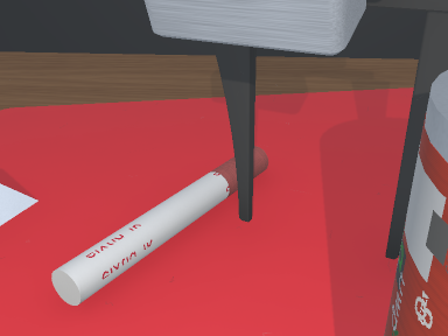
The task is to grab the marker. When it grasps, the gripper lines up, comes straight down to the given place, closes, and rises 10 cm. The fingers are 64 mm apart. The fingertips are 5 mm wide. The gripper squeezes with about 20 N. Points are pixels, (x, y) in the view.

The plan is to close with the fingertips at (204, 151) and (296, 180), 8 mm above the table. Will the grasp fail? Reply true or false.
false
